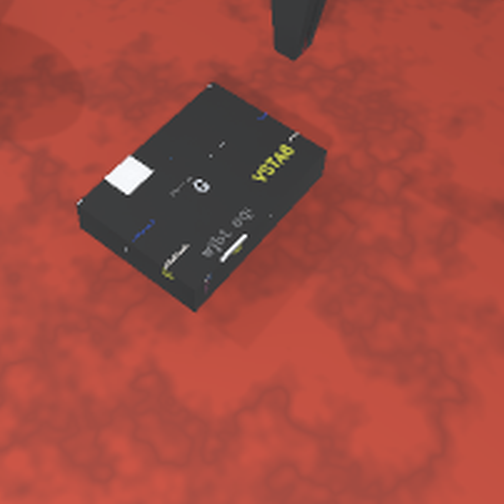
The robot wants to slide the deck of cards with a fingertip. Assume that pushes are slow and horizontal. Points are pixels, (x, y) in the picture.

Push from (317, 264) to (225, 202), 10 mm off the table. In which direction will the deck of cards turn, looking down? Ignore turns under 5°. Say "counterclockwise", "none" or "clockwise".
none
